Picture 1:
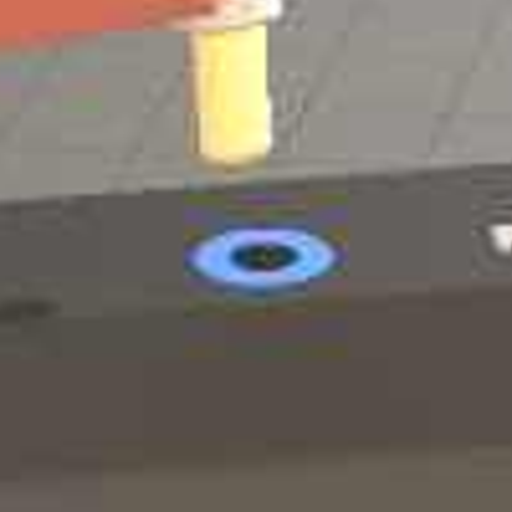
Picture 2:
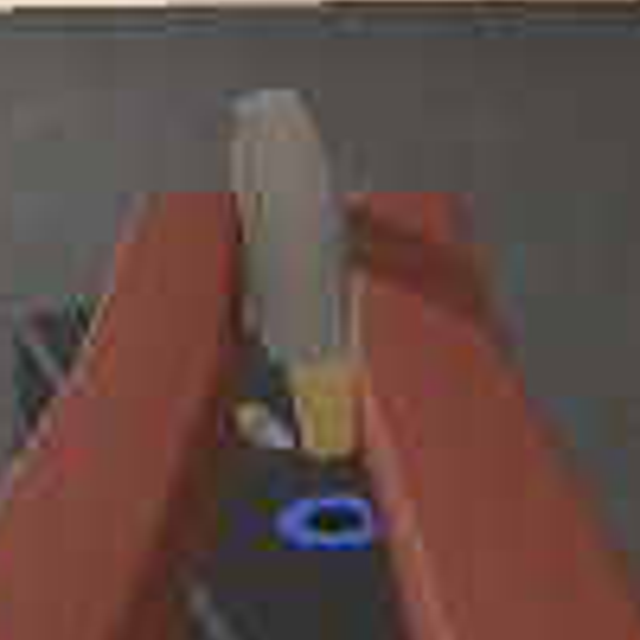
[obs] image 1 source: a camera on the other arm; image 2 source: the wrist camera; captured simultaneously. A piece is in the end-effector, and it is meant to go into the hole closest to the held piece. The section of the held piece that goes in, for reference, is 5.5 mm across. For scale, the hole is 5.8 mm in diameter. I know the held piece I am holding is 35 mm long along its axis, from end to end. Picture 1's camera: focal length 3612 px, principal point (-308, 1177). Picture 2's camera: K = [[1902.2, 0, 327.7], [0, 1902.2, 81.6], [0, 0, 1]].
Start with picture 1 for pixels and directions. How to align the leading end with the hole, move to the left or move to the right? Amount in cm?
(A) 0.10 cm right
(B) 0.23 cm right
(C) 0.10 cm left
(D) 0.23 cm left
B
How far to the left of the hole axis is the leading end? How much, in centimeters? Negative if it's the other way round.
0.23
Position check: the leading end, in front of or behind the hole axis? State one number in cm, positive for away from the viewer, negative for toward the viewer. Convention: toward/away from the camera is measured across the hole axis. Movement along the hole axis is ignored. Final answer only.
0.04
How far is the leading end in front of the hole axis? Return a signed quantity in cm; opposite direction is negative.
-0.04
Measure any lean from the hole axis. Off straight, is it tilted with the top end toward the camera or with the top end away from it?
Top away
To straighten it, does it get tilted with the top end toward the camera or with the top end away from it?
Top toward
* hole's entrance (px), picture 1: (263, 257)
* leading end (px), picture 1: (236, 158)
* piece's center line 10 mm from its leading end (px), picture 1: (227, 30)
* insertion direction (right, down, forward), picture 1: [0.07, 0.79, 0.60]
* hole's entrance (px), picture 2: (334, 520)
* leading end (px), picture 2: (334, 448)
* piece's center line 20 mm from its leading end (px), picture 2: (296, 252)
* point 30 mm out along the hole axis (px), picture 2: (328, 213)
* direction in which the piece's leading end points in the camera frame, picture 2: [0.17, 0.93, 0.32]
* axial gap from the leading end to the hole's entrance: 0.82 cm
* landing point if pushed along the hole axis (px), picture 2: (336, 530)
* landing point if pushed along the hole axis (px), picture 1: (235, 256)
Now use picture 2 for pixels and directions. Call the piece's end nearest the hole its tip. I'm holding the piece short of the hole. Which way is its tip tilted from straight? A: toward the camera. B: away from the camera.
B
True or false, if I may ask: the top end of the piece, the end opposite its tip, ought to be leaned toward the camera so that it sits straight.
False
